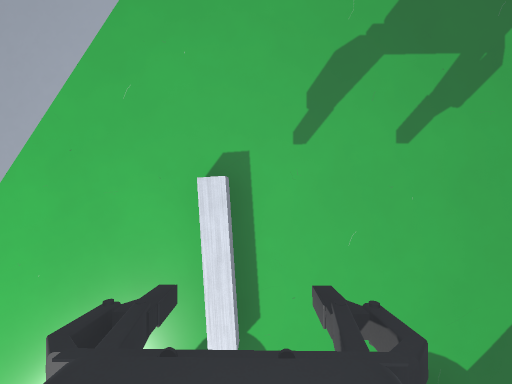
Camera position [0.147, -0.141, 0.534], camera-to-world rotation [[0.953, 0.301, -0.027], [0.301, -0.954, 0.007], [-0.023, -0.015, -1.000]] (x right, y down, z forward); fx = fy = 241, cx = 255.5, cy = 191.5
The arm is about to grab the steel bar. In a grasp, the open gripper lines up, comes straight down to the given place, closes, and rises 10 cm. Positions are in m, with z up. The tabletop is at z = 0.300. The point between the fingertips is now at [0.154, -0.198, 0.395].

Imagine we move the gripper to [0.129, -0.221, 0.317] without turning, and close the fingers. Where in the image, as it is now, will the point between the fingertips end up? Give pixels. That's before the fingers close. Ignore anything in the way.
[216, 274]

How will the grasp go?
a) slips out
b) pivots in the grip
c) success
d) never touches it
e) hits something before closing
c

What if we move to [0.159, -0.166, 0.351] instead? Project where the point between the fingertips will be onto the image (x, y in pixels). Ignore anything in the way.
[266, 231]

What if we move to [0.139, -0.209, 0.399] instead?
[212, 308]

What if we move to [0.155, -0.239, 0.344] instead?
[234, 318]

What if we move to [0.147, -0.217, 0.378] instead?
[226, 309]

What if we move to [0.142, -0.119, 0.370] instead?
[265, 162]

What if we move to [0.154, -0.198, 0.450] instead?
[233, 359]

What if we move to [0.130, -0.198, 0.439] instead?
[178, 321]

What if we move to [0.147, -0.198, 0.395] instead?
[232, 290]
